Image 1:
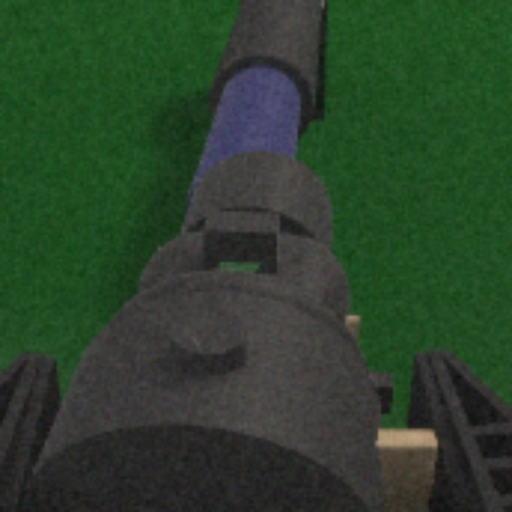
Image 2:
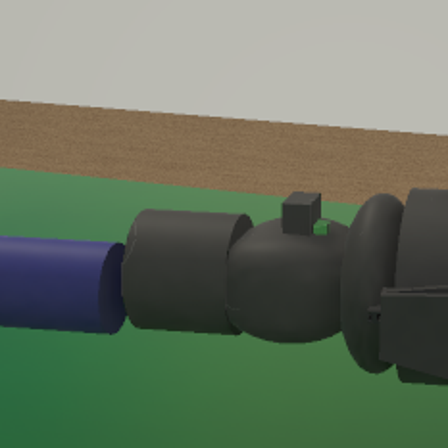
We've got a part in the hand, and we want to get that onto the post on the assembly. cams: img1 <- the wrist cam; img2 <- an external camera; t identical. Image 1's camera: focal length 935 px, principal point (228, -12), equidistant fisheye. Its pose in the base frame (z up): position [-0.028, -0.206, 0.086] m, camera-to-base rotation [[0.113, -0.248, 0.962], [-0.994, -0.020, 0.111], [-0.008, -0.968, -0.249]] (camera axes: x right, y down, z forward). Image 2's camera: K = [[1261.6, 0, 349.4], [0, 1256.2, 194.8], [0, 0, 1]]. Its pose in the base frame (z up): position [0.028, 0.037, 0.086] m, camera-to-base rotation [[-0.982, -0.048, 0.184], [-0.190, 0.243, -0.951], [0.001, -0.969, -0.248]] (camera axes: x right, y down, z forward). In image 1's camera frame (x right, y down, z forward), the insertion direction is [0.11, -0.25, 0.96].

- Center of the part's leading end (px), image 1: (261, 213)
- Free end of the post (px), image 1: (236, 215)
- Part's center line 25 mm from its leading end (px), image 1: (247, 290)
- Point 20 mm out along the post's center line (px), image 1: (222, 274)
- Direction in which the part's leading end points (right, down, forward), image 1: [0.11, -0.25, 0.96]
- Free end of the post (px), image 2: (115, 288)
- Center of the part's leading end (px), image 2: (143, 268)
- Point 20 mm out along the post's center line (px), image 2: (211, 294)
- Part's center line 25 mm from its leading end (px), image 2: (262, 275)
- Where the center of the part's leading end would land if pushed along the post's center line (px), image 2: (124, 267)
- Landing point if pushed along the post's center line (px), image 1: (263, 202)
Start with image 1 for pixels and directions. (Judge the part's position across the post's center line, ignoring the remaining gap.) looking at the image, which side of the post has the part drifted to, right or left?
right
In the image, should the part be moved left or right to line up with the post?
Left
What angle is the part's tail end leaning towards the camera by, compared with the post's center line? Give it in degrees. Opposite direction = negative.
0.0
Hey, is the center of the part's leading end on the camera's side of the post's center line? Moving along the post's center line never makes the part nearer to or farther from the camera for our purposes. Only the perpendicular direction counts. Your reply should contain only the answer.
Yes
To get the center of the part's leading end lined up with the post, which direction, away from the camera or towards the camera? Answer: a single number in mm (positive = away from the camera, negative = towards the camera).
+4
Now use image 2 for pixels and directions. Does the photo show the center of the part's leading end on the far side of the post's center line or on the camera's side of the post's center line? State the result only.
Far side
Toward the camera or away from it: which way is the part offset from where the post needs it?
Away
